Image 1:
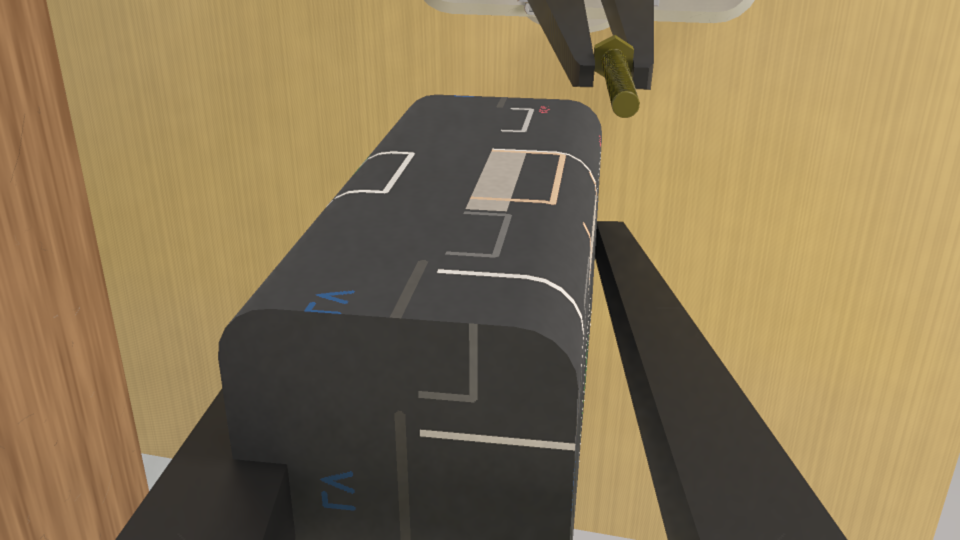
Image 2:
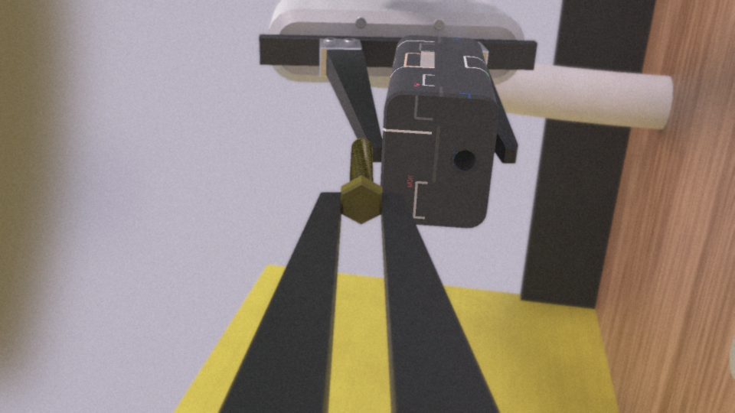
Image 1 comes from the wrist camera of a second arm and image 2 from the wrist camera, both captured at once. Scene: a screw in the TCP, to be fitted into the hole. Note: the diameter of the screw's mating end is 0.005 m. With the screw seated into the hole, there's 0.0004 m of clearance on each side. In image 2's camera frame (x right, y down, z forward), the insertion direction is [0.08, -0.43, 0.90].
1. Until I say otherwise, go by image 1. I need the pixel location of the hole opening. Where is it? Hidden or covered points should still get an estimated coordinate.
(454, 208)
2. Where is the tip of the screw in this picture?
(625, 105)
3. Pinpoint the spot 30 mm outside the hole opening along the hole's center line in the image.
(482, 149)
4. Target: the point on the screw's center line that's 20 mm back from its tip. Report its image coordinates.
(617, 73)
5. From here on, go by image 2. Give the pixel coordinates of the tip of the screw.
(361, 147)
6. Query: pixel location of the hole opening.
(465, 161)
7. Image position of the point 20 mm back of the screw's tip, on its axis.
(361, 179)
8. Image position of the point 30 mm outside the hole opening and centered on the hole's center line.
(470, 211)
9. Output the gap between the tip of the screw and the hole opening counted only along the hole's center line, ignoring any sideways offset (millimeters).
24
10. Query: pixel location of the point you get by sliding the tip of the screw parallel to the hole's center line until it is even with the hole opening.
(370, 115)
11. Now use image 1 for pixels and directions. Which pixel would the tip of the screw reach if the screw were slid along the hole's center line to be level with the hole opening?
(625, 146)
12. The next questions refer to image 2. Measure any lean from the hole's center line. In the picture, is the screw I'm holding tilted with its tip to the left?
Yes
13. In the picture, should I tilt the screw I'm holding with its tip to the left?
No
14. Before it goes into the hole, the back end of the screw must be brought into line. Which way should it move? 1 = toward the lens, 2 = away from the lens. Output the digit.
2
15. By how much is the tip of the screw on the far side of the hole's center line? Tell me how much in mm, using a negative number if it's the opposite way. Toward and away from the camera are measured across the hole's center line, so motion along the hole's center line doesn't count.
-12
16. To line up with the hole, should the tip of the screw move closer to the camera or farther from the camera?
farther
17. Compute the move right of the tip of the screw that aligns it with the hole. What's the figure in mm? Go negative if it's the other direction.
+26
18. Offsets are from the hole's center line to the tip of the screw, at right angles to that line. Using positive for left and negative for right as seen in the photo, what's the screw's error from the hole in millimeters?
+26 mm
